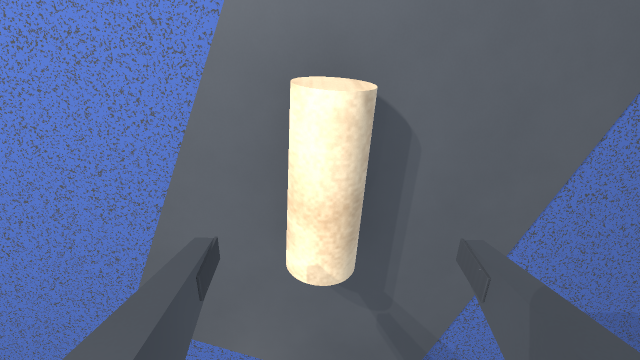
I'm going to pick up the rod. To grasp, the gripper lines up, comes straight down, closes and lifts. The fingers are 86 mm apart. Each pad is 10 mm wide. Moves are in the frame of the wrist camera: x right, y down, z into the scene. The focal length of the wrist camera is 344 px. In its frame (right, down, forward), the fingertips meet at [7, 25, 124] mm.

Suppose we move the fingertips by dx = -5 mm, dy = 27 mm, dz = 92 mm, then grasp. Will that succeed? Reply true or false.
false
